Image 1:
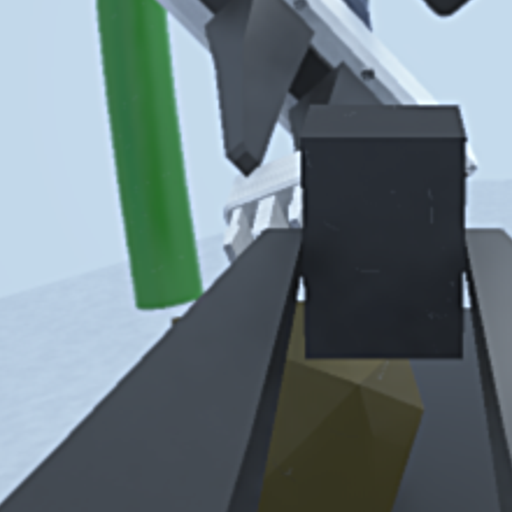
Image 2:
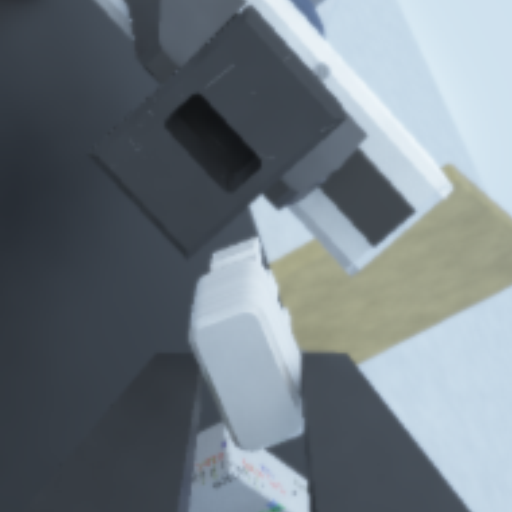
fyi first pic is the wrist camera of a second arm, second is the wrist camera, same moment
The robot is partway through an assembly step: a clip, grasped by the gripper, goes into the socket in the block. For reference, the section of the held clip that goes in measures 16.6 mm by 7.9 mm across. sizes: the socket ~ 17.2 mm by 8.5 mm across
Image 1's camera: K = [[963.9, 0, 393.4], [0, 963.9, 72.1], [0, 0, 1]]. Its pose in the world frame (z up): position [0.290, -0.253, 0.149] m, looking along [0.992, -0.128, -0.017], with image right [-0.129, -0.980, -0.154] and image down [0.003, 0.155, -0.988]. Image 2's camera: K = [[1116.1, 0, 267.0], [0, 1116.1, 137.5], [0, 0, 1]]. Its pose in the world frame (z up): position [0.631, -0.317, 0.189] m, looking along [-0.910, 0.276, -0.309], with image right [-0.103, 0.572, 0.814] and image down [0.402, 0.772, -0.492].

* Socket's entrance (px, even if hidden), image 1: (382, 209)
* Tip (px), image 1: (267, 250)
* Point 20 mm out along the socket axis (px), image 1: (383, 172)
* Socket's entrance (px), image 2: (213, 143)
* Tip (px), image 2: (251, 284)
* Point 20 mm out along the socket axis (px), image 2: (204, 165)
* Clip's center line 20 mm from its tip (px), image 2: (250, 328)
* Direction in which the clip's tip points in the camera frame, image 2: [0.00, -0.20, 0.98]
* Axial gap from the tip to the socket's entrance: 6.2 mm
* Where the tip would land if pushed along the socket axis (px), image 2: (252, 274)
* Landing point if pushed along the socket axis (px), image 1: (263, 264)
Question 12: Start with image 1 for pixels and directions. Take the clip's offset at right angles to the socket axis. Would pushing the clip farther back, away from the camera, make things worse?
Yes
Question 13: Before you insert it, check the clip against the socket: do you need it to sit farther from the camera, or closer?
Closer
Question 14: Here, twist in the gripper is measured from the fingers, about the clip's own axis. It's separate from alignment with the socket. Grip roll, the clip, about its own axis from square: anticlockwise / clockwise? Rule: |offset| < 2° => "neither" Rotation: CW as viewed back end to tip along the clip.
Anticlockwise
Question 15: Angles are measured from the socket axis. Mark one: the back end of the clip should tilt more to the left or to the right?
right
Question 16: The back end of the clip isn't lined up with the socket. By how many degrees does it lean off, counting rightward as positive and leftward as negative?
-3°
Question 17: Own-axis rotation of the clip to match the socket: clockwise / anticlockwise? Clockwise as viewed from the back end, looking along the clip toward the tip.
Anticlockwise
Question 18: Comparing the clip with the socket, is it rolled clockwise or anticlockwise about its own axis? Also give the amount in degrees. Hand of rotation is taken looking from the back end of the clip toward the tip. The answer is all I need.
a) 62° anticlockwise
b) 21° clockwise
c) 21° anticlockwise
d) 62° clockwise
b
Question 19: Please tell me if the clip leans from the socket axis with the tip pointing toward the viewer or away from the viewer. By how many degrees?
1° toward
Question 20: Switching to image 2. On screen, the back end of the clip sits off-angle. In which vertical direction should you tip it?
Up
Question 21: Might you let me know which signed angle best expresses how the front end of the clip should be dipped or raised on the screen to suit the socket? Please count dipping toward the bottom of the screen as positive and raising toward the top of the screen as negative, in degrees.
+2°
